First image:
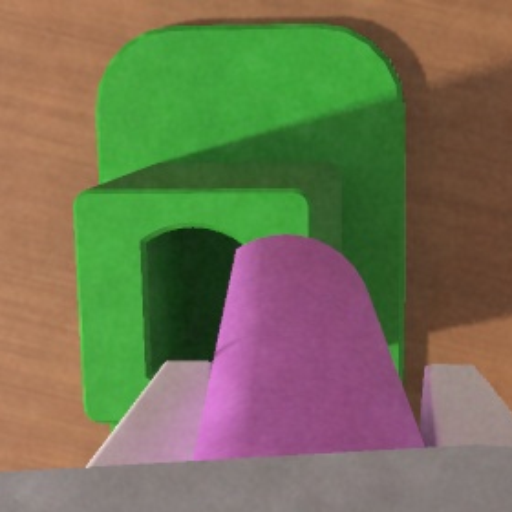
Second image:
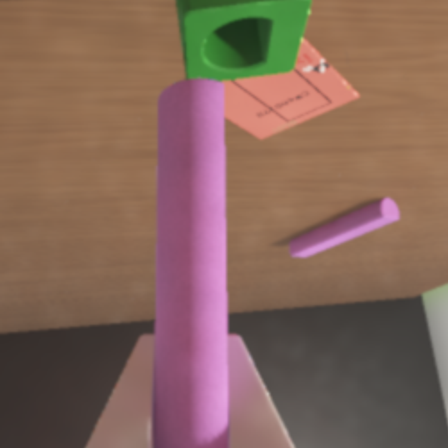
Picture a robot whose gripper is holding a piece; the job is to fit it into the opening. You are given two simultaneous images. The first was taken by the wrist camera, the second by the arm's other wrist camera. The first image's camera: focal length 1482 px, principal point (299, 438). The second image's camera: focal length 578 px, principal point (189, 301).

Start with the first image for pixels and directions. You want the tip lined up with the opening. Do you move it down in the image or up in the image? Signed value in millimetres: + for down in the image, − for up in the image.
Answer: 0.9
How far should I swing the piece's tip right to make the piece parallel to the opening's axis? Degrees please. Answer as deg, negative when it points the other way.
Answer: 7
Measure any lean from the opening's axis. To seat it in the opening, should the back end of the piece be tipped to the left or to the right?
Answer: left
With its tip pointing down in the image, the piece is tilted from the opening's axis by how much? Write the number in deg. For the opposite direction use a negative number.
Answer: 0
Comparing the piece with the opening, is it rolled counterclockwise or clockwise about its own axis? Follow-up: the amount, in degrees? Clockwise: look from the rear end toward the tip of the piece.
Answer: Clockwise, 2 degrees
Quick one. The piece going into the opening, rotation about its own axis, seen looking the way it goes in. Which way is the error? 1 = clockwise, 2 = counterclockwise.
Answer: 1
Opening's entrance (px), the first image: (194, 309)
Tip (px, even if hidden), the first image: (285, 320)
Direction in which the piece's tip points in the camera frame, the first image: [-0.01, -0.26, 0.97]
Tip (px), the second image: (198, 99)
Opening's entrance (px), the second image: (243, 46)
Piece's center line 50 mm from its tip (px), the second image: (199, 349)
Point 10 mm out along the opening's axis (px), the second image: (251, 91)
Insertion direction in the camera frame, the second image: [-0.12, -0.97, 0.19]
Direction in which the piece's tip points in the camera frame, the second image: [0.00, -0.98, 0.19]
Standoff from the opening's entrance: 9.7 mm
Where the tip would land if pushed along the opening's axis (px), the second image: (192, 55)
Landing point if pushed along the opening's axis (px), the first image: (297, 302)
